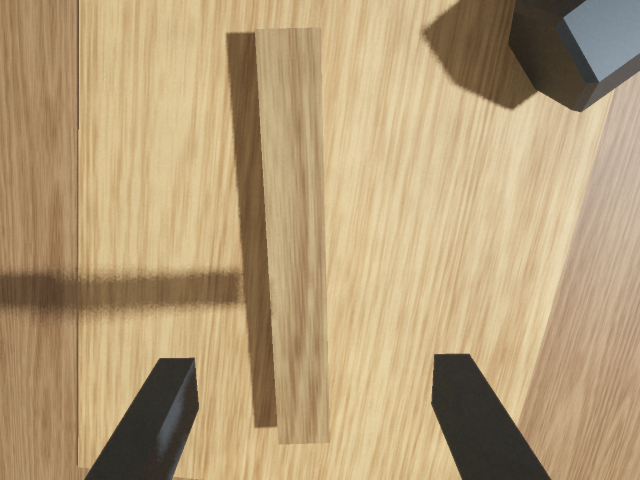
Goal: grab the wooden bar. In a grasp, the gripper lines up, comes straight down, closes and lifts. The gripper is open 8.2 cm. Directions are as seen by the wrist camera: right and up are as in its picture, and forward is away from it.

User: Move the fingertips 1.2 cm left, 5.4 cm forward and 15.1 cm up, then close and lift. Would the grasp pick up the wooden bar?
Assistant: Yes

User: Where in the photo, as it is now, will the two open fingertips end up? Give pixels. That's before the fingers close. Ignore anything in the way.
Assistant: [202, 21] and [378, 20]

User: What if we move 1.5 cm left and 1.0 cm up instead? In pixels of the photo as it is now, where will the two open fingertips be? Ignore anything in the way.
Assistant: [154, 353] and [388, 349]

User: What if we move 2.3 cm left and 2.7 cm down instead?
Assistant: [132, 459] and [367, 455]
